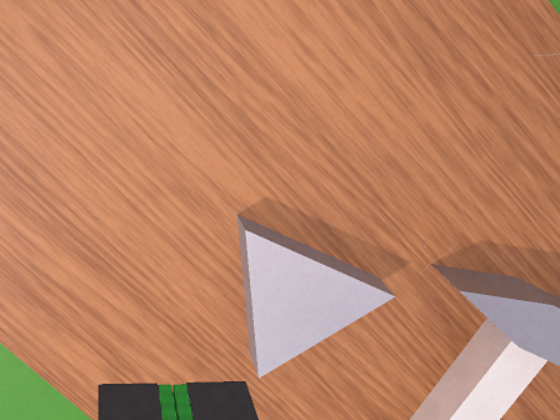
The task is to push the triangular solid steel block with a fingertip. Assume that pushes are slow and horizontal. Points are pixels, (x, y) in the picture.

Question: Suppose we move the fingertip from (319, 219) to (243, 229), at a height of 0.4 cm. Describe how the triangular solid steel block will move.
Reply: It slides, and turns counterclockwise by about 20° (seen from above).
